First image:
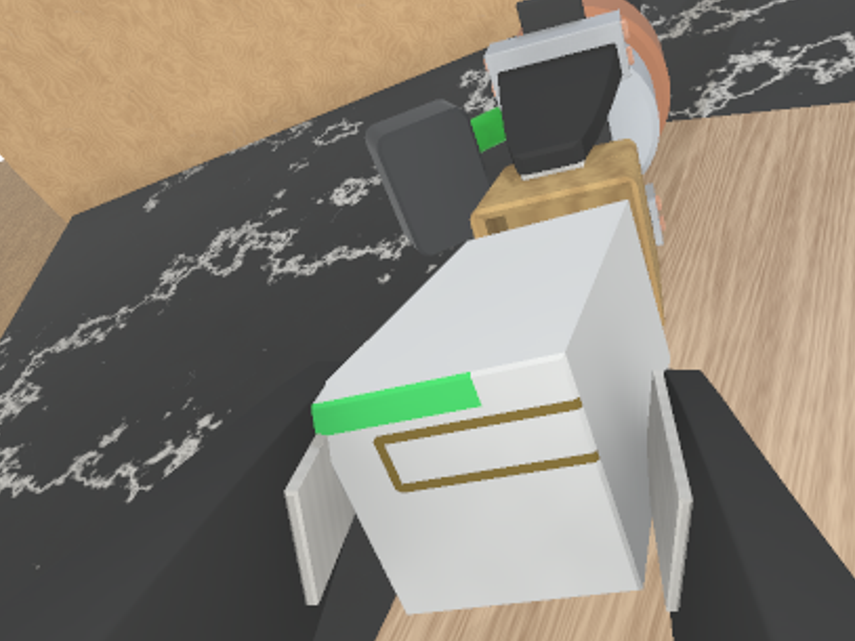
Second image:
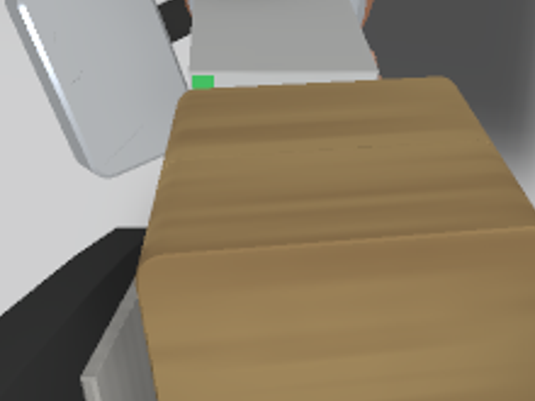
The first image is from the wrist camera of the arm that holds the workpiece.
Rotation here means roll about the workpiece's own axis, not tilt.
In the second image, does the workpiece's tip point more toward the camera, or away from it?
toward

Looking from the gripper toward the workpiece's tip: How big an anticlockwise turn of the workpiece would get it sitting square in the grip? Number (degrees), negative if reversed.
-18

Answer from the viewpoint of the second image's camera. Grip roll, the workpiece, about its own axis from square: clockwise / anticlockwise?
clockwise

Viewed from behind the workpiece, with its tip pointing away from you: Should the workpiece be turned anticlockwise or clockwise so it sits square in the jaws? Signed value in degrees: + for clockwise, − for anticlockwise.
18
